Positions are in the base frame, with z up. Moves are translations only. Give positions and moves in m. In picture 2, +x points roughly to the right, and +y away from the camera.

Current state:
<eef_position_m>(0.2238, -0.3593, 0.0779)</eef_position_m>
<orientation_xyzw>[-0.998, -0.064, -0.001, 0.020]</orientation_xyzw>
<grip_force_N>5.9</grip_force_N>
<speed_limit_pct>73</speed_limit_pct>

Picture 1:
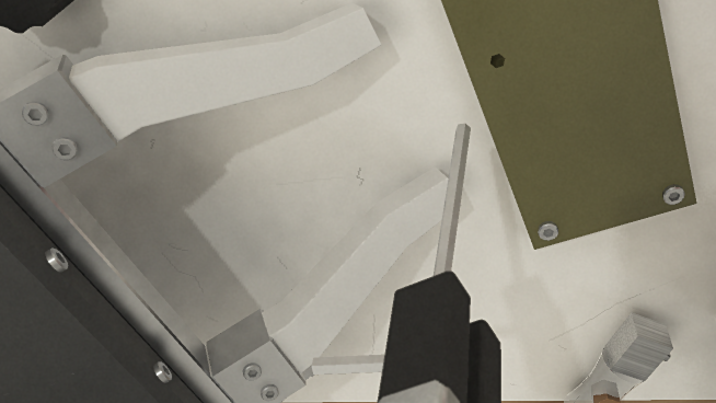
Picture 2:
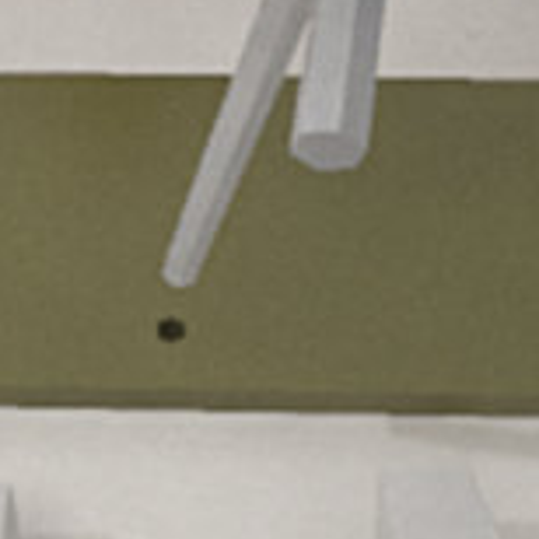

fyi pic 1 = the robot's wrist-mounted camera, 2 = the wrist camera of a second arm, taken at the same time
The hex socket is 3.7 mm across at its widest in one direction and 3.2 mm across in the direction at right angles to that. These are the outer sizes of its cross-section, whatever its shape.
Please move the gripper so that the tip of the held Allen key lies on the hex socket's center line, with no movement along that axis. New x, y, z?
(0.2224, -0.3502, 0.0779)
